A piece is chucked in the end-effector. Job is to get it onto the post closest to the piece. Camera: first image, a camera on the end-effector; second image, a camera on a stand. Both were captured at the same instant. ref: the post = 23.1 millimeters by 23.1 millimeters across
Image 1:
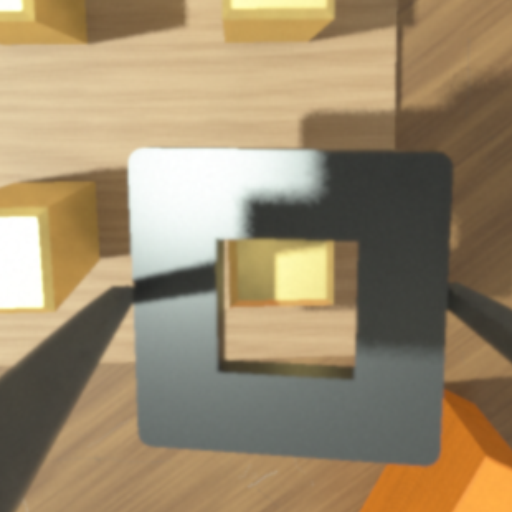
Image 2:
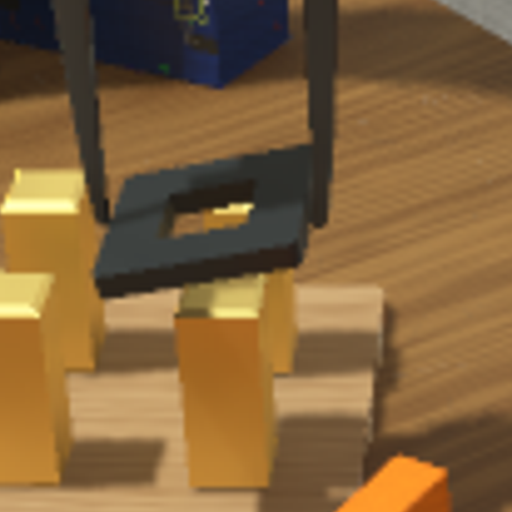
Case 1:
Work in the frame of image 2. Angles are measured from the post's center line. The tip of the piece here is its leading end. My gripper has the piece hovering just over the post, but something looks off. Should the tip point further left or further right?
Further left.

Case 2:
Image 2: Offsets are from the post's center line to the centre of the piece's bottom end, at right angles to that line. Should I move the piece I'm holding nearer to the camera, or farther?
I should move it farther.

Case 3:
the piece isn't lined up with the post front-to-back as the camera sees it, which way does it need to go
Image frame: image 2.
back, away from the camera
